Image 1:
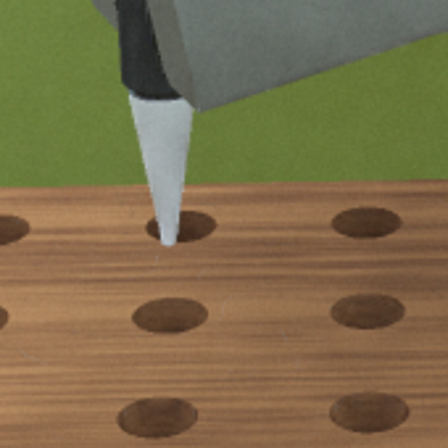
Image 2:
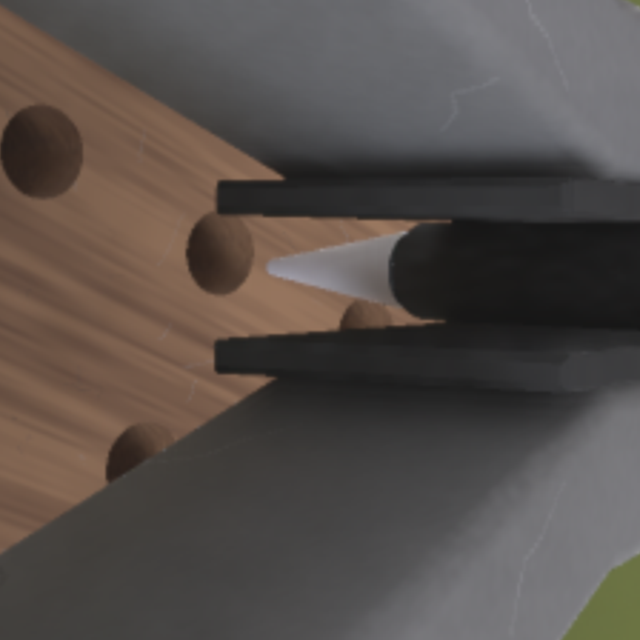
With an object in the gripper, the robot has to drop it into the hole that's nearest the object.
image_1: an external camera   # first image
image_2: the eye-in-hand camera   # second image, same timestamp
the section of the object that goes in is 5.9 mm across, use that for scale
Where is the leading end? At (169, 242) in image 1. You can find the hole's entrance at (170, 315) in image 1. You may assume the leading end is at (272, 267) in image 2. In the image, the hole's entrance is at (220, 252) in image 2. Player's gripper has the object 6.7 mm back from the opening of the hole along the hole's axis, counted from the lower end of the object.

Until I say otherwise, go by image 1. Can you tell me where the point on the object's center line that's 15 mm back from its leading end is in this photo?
(161, 88)

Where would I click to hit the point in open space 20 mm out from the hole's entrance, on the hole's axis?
(160, 111)

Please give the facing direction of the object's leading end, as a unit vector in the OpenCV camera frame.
[-0.01, 0.92, 0.39]

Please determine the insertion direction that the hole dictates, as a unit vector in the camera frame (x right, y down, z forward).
[-0.01, 0.92, 0.39]

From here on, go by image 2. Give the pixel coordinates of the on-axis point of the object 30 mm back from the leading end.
(584, 275)

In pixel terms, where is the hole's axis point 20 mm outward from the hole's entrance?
(405, 256)

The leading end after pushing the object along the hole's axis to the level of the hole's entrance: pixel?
(214, 265)

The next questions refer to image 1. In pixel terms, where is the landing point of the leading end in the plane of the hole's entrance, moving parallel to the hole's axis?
(172, 309)

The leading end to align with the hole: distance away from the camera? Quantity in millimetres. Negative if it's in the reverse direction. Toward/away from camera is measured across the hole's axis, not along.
-1.1
